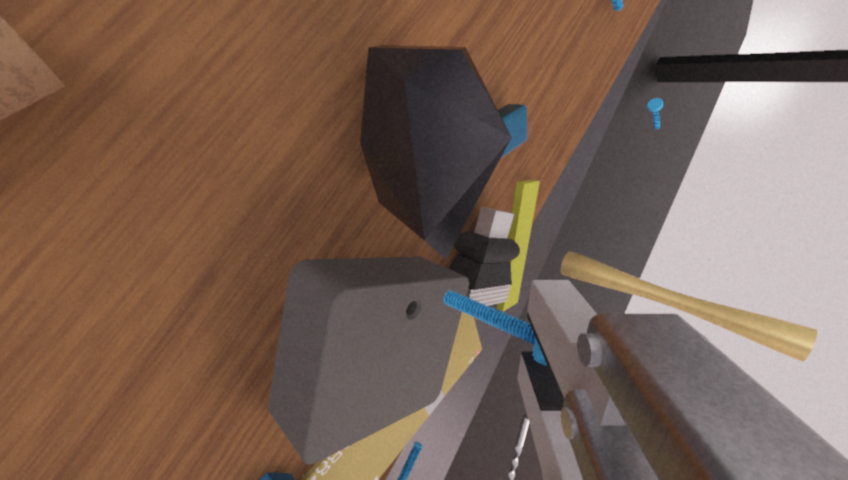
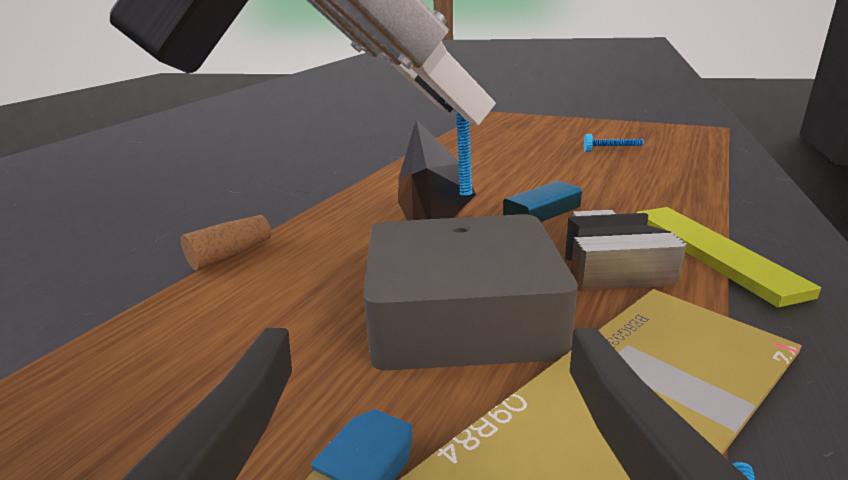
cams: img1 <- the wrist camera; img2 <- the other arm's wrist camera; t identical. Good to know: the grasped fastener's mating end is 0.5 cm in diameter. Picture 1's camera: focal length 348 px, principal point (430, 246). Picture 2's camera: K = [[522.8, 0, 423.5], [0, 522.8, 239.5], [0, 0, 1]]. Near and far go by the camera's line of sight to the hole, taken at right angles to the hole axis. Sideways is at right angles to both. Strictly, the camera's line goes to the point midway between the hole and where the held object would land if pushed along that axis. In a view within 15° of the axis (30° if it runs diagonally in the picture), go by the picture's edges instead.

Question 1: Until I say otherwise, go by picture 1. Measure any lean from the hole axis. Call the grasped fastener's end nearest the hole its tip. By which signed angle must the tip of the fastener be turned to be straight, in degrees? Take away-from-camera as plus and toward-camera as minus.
-3.3°
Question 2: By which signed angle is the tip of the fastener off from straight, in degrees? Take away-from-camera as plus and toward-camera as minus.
+3.3°
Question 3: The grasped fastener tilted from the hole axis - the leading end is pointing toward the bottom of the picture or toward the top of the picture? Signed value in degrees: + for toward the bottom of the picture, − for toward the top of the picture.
2.9
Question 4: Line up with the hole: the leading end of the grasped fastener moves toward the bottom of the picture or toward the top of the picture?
down
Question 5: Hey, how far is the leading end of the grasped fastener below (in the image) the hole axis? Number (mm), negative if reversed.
-9.2
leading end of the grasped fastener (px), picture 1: (448, 297)
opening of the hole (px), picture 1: (413, 309)
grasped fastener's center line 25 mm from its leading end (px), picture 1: (514, 326)
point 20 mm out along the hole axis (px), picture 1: (458, 336)
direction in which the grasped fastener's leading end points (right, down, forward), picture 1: [-0.71, -0.23, 0.67]
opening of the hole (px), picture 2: (460, 228)
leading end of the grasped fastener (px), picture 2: (466, 193)
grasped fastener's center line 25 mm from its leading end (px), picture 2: (463, 127)
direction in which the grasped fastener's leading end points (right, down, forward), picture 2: [0.07, 0.93, 0.37]
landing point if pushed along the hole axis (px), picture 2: (466, 218)
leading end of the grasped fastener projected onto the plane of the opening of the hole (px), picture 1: (425, 285)
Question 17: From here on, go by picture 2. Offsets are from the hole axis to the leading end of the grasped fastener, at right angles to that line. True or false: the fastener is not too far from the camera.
False
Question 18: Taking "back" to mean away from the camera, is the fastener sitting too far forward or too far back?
too far back
